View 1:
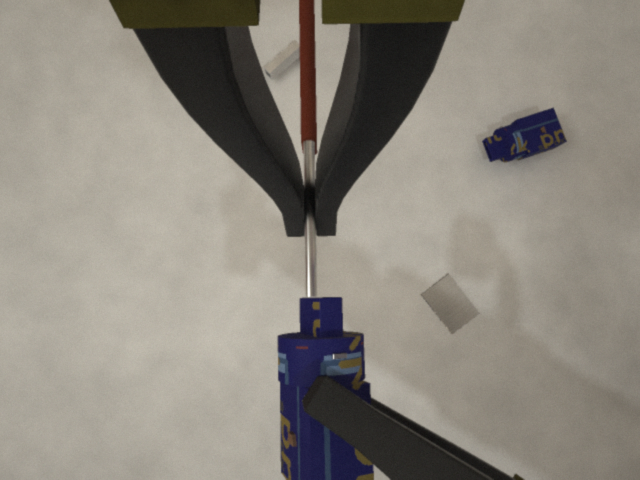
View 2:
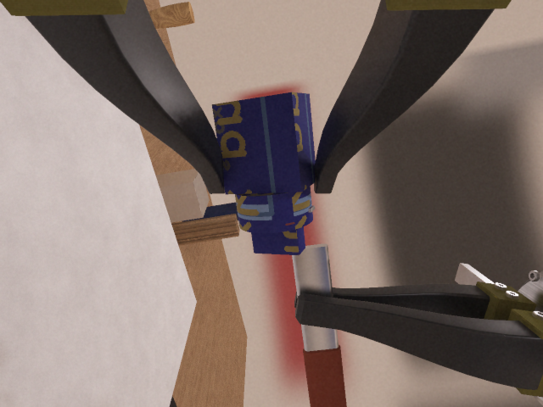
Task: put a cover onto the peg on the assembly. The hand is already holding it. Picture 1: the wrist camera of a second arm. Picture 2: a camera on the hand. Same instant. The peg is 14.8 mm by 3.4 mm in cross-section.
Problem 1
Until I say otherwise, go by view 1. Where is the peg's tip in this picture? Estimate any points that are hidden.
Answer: (311, 296)

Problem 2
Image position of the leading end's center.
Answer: (319, 297)

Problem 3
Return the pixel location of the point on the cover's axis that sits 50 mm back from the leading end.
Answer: (323, 457)

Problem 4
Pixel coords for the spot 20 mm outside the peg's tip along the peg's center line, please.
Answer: (312, 363)

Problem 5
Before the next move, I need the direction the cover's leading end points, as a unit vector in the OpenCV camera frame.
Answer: [-0.02, -0.99, 0.14]

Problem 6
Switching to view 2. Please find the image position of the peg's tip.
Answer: (309, 246)

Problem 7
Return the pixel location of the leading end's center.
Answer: (279, 250)

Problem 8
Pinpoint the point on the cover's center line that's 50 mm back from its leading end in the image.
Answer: (264, 122)

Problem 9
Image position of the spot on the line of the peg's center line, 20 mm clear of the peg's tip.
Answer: (303, 198)

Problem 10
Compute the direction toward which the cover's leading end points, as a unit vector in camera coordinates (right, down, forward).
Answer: [0.12, 0.97, 0.22]

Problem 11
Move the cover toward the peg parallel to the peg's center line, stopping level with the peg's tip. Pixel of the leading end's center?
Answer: (279, 252)

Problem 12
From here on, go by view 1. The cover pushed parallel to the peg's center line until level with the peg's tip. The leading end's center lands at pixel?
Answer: (319, 295)

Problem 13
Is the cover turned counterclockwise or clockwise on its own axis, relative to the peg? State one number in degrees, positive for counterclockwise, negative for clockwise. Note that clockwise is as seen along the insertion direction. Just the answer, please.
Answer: -22

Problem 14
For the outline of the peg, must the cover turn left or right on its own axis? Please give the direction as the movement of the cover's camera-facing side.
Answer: left

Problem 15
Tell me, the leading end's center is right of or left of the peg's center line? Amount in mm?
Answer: right, 2.5 mm

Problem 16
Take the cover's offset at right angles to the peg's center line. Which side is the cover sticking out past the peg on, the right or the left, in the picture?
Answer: right

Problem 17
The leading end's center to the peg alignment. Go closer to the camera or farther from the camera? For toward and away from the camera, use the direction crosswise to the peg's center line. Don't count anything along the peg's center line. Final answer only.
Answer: closer

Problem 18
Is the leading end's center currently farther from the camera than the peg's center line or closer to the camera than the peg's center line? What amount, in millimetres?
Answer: farther, 11.9 mm

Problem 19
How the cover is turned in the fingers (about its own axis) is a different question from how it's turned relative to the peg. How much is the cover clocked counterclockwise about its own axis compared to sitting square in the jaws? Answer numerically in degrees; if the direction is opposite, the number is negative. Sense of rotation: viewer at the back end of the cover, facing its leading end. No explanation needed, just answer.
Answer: -22
